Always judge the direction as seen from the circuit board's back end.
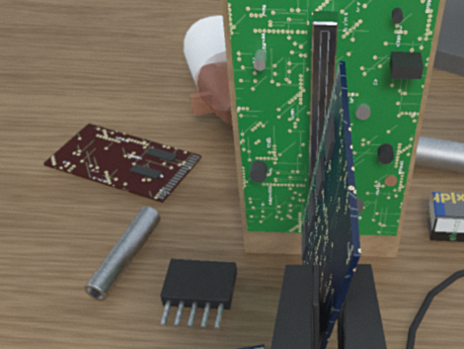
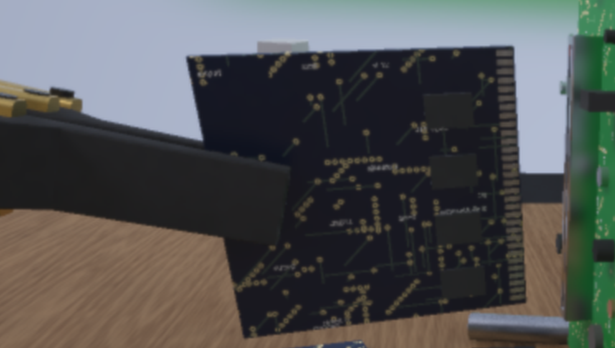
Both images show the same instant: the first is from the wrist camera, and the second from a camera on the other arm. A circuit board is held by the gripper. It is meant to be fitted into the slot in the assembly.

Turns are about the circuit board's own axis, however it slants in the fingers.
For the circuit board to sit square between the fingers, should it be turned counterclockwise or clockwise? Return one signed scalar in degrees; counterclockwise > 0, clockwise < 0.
11
